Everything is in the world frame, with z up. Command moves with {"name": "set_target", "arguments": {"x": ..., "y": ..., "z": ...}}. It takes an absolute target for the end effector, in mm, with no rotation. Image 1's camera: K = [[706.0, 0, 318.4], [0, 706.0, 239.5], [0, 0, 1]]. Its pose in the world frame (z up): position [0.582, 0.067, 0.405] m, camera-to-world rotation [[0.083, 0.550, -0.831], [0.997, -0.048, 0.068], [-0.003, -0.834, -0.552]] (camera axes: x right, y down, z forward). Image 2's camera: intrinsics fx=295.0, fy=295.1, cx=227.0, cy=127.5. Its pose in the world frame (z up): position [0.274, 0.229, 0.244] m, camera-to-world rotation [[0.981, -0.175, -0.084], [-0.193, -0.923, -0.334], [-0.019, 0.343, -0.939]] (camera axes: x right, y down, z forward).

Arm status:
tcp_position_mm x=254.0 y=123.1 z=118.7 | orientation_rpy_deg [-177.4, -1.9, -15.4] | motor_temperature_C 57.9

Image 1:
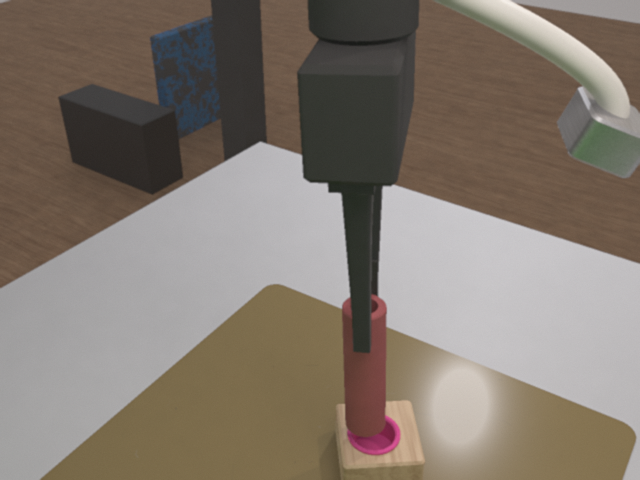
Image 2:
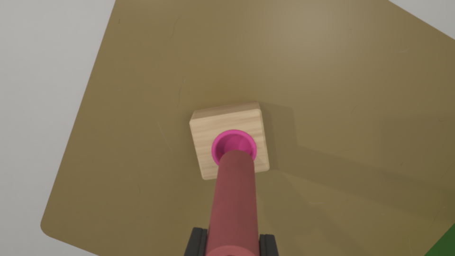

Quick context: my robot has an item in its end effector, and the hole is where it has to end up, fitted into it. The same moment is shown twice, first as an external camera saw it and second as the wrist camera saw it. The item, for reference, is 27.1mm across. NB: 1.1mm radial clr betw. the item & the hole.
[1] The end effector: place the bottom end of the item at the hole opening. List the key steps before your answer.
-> Now at x=254.0 y=123.1 z=118.7
Move by x=-0.9 y=6.4 z=-11.9
x: 254.0 - 0.9 = 253.1
y: 123.1 + 6.4 = 129.5
z: 118.7 - 11.9 = 106.8
=> {"name": "set_target", "arguments": {"x": 253.1, "y": 129.5, "z": 106.8}}
